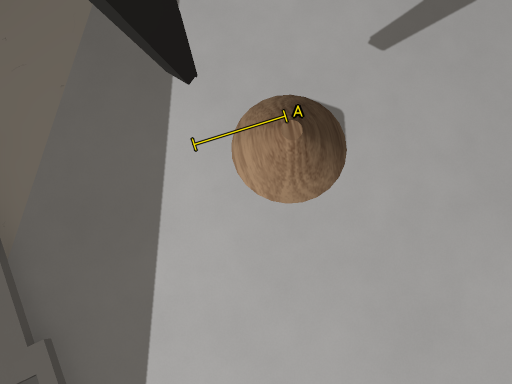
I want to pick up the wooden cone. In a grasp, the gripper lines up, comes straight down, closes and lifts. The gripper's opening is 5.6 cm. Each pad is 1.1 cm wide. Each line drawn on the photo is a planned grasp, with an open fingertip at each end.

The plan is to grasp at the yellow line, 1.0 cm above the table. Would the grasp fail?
Yes

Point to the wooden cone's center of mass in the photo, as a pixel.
[289, 142]
